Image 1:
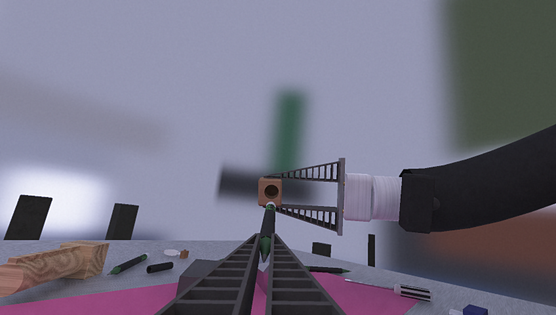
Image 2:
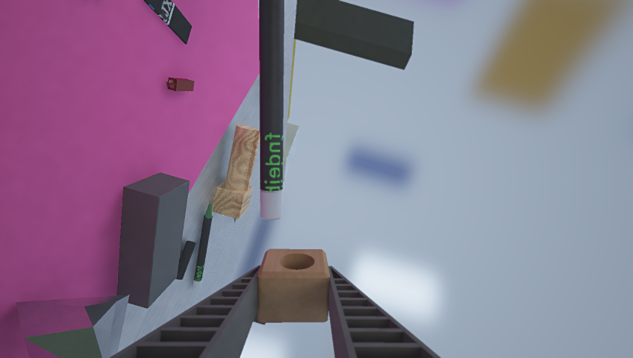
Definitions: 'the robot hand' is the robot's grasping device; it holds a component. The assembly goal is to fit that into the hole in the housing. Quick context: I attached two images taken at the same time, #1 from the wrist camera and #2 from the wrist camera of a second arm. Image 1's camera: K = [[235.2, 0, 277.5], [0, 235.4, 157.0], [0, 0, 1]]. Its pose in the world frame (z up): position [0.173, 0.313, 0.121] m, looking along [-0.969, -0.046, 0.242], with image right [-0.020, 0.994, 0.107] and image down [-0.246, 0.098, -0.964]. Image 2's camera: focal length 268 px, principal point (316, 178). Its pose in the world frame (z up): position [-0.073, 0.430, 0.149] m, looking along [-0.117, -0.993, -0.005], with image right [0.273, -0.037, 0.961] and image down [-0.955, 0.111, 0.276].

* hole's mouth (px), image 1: (271, 191)
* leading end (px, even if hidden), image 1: (270, 206)
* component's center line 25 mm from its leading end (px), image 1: (270, 211)
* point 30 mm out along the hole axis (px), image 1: (270, 195)
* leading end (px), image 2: (271, 217)
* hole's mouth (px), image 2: (297, 261)
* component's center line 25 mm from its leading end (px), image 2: (271, 169)
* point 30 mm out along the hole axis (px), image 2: (298, 206)
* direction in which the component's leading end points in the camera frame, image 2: [-0.03, 0.99, 0.16]
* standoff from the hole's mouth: 23.8 mm
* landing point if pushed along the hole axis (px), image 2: (271, 260)
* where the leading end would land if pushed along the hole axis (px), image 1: (271, 202)
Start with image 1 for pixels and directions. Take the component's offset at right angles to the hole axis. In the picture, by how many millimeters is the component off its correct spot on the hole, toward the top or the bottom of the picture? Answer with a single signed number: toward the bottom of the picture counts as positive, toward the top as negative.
+13.6 mm
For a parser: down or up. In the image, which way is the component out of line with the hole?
down
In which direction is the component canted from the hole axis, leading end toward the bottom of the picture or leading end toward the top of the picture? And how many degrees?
0 degrees
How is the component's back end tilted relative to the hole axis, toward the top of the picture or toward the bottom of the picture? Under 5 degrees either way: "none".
none
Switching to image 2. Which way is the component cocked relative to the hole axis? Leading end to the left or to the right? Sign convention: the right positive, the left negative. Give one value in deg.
0
